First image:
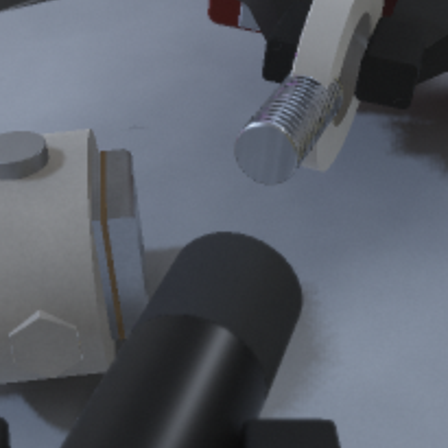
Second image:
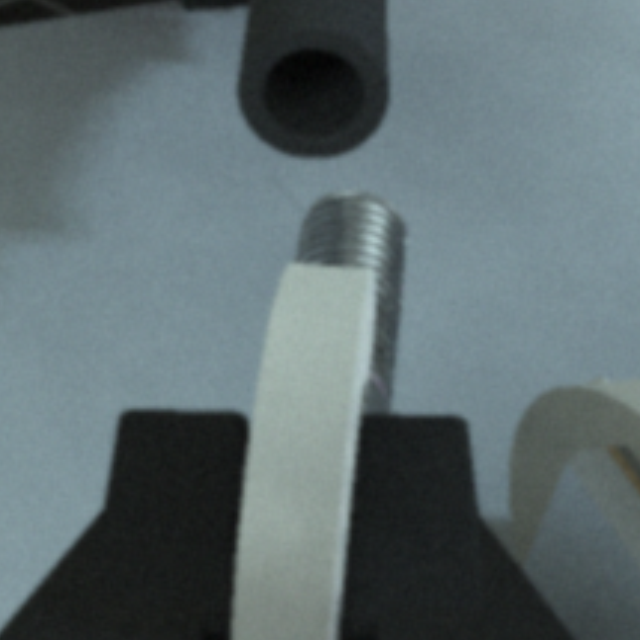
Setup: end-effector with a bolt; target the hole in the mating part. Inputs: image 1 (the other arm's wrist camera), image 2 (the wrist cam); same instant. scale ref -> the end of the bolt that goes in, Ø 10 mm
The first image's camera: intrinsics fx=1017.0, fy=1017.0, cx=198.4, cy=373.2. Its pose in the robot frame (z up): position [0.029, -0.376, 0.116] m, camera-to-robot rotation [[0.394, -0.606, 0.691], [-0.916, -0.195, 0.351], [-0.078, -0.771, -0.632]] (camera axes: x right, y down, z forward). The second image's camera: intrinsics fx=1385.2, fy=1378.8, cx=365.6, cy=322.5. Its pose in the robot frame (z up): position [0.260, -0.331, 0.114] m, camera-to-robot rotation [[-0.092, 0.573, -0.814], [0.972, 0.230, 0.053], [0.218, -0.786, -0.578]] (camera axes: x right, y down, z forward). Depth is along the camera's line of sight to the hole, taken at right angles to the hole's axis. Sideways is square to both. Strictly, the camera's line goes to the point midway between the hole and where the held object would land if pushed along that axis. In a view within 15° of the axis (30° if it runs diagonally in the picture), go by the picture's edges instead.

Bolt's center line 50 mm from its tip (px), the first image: (357,37)
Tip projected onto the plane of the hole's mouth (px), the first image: (204,262)

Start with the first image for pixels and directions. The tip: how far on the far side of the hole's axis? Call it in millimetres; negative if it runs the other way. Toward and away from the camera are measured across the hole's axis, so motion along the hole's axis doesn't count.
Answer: -1.3

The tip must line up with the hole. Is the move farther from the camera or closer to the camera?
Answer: Farther
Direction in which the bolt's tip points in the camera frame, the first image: [-0.38, 0.58, -0.72]
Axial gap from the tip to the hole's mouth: 30.0 mm
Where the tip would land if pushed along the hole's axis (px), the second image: (355,75)

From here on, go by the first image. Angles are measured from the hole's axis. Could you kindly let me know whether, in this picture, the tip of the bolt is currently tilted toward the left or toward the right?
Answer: The tip is tilted toward the left.

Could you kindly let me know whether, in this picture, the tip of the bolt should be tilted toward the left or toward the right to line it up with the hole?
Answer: The tip should be tilted toward the right.
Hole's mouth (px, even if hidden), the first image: (236,290)
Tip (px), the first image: (265,155)
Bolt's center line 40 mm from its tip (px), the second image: (303,557)
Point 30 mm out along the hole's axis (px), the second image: (305,255)
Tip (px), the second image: (354,232)
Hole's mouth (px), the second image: (313,95)
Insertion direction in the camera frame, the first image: [-0.30, 0.60, -0.75]

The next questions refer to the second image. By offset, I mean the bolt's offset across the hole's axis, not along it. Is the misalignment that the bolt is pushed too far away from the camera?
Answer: No

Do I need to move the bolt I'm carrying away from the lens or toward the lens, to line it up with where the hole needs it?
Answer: I need to move it away from the lens.
